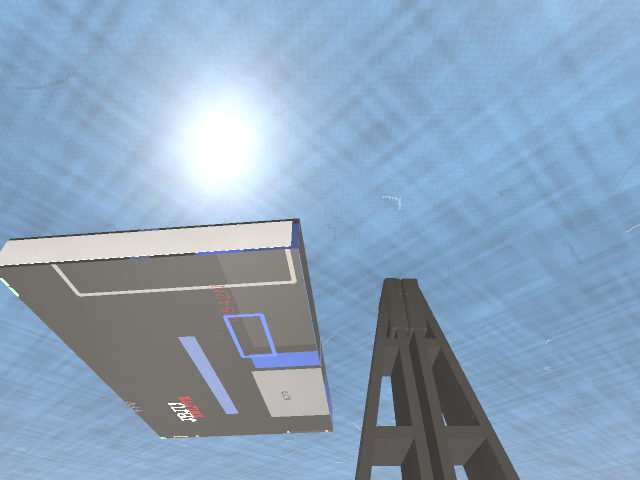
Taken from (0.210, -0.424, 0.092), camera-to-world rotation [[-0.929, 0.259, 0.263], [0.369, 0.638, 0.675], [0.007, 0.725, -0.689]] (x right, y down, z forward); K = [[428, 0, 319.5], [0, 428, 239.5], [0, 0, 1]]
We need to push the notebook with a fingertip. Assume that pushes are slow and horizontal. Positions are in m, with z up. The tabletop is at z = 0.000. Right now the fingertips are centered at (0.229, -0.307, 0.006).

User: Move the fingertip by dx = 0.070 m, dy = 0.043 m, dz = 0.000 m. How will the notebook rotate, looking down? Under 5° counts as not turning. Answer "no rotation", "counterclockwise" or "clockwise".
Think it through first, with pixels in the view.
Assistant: The push goes from (396, 293) to (266, 382).
In the view, it goes mostly left.
The center of mass is at (211, 359).
The push's line passes below the center of mass.
Pushing left, below the center of mass, turns it clockwise.
Answer: clockwise
